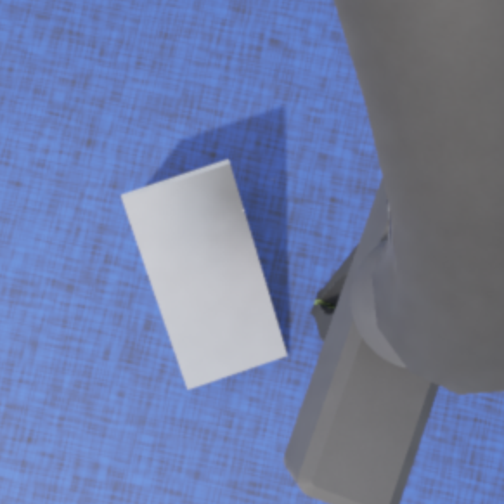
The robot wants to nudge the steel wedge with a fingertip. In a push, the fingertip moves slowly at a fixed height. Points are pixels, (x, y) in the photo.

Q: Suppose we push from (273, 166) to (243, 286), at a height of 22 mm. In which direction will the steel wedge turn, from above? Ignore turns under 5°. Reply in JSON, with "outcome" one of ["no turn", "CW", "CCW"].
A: {"outcome": "CW"}
